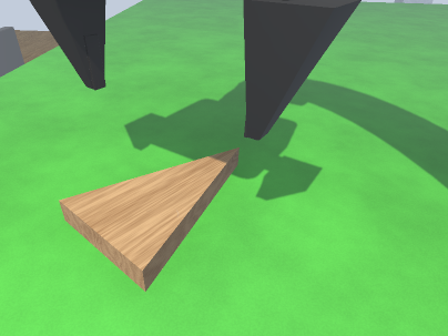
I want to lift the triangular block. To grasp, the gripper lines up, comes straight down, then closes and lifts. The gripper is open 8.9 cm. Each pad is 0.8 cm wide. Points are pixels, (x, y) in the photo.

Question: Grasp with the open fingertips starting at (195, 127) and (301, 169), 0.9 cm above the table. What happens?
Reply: The fingers miss it, and close on air.
